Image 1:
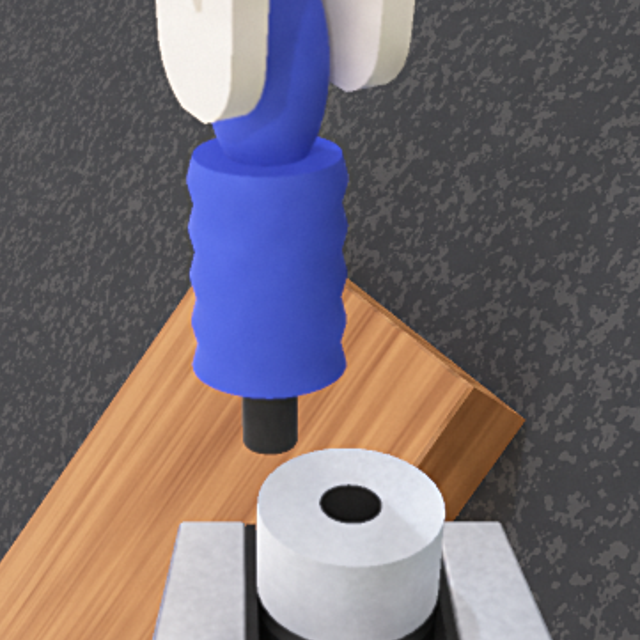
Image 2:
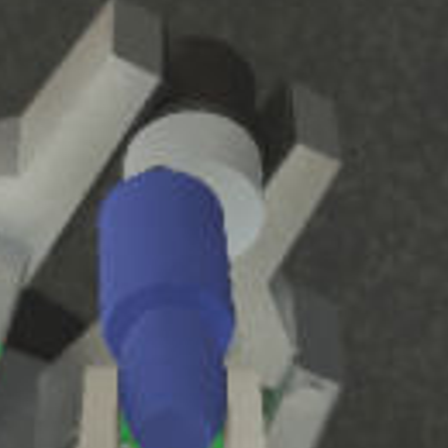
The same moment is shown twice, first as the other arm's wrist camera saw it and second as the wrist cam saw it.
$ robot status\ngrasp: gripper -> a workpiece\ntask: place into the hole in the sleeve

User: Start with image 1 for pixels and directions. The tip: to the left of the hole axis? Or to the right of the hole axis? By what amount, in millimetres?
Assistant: 6.6 mm left
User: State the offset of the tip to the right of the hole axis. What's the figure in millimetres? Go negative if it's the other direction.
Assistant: -6.6
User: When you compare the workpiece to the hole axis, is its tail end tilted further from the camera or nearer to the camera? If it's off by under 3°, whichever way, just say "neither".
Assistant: Further
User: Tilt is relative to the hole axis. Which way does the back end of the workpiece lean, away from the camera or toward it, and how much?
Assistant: Away from the camera, 7 degrees.
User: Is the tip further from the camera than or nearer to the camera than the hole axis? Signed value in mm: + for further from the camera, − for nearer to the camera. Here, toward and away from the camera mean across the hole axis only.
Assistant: 3.7
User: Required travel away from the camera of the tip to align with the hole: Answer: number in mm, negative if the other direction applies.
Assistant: -3.7
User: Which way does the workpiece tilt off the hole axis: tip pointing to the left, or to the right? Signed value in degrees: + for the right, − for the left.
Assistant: 1
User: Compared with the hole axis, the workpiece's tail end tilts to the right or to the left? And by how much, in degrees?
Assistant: 1° left
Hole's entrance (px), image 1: (350, 503)
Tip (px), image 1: (270, 441)
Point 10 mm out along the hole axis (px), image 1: (355, 399)
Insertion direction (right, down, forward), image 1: [0.00, 0.88, 0.47]
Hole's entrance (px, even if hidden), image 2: (193, 216)
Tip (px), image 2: (159, 184)
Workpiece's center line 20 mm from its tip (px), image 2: (167, 303)
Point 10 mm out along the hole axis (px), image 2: (194, 280)
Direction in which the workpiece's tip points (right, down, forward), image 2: [-0.04, -0.65, 0.76]
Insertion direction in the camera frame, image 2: [0.00, -0.73, 0.68]
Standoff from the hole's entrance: 3.1 mm
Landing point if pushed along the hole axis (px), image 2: (159, 164)
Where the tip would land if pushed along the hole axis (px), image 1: (269, 472)
